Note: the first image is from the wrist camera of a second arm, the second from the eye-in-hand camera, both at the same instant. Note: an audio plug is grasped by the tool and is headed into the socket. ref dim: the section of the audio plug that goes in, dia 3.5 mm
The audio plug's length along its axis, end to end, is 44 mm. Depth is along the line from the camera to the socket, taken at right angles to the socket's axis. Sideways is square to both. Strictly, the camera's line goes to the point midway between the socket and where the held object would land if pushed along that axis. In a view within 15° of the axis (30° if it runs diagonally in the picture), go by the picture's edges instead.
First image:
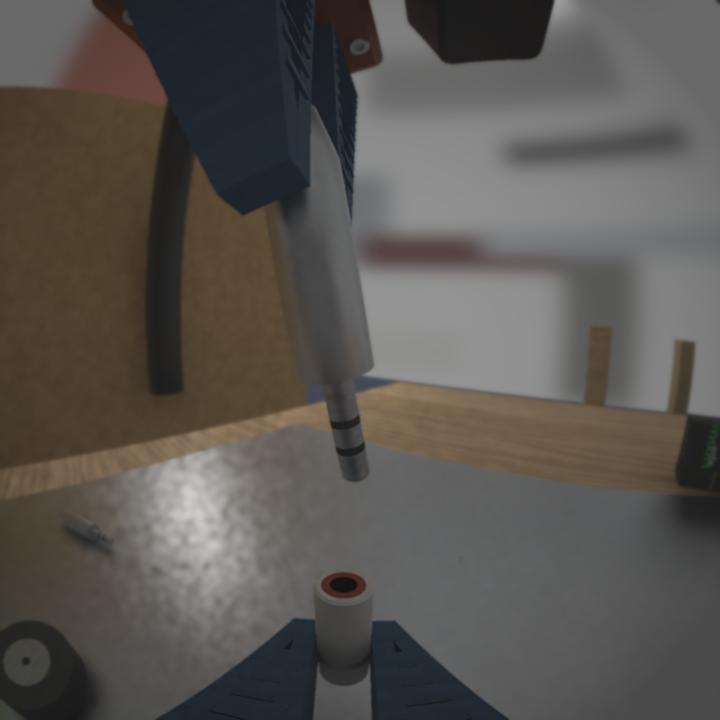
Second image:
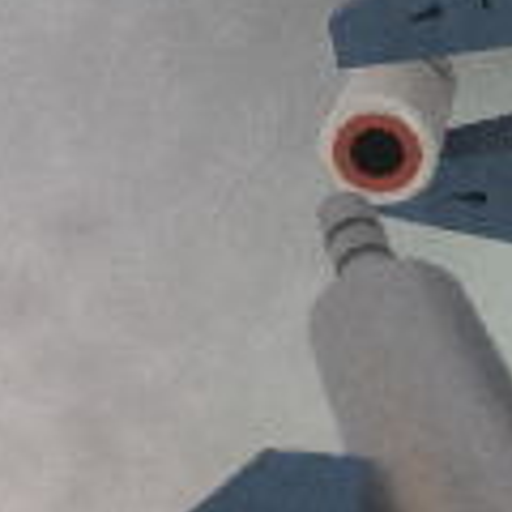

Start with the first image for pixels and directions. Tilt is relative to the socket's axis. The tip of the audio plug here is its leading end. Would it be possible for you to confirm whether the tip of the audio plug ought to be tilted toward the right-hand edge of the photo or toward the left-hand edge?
It ought to be tilted toward the left-hand edge.
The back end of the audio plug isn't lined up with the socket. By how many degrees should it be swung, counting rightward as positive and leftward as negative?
+11°
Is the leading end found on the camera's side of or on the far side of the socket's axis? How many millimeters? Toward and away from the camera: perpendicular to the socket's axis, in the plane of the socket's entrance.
Camera's side, 0.4 mm
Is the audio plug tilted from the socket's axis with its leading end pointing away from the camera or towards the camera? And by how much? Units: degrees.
Away, 16°
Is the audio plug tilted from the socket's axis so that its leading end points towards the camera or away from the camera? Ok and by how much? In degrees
Away, 16°
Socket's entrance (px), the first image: (343, 584)
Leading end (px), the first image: (356, 476)
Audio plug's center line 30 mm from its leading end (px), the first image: (308, 223)
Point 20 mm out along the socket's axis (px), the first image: (344, 459)
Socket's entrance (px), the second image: (377, 153)
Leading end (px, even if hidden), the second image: (343, 211)
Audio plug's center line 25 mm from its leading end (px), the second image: (442, 442)
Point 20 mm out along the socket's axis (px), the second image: (338, 246)
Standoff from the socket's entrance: 17.8 mm
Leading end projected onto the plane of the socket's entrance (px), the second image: (377, 133)
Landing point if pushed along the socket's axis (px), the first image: (354, 586)
